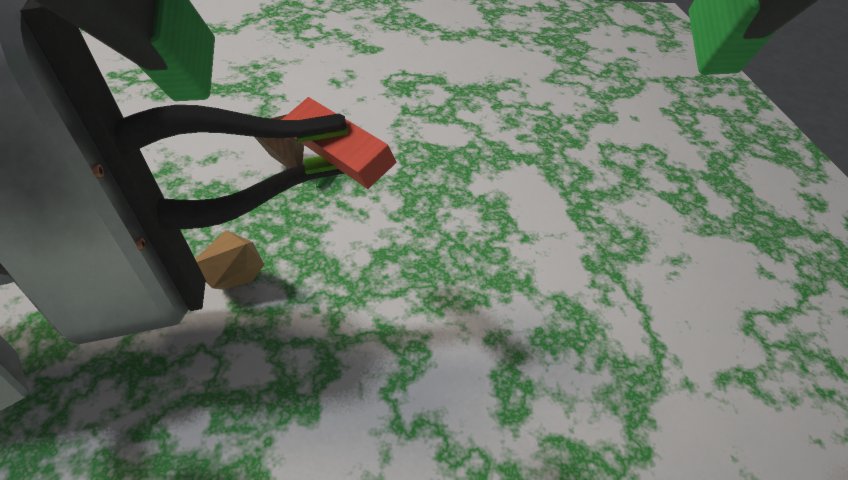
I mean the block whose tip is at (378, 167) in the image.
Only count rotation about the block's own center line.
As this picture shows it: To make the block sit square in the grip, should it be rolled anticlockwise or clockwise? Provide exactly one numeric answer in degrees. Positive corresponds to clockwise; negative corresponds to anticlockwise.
+17

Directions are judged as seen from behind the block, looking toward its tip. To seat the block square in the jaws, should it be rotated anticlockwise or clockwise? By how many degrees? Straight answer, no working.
anticlockwise, 17°

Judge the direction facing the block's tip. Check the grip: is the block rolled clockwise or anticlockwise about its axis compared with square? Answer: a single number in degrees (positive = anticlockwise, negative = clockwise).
+17
